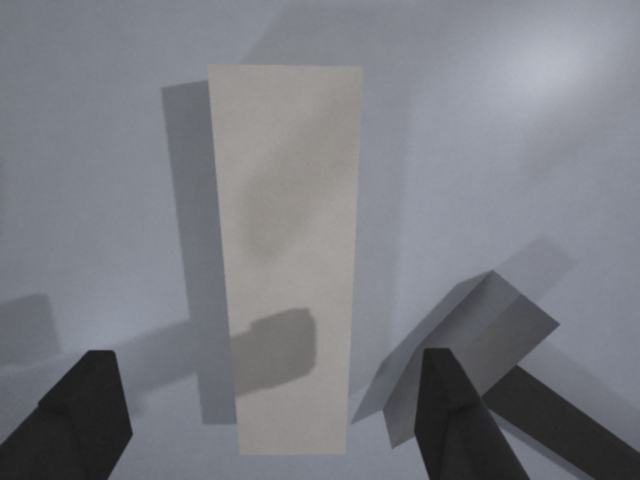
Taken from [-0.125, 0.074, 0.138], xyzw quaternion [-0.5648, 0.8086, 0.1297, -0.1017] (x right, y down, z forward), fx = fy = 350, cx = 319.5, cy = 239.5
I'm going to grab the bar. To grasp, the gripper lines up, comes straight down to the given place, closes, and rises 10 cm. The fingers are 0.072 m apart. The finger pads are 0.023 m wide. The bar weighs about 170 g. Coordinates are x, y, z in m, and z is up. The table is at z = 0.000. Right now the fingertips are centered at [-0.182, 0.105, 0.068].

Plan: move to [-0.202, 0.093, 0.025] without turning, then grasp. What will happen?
A finger hits the bar on the way in.

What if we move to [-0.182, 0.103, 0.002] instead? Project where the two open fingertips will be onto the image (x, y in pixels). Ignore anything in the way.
[210, 276] and [379, 276]

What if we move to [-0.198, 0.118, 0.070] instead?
[111, 461] and [388, 458]

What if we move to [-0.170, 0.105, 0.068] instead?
[99, 356] and [405, 354]

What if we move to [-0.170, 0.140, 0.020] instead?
[93, 301] and [285, 300]

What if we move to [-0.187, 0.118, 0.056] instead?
[117, 389] and [368, 387]
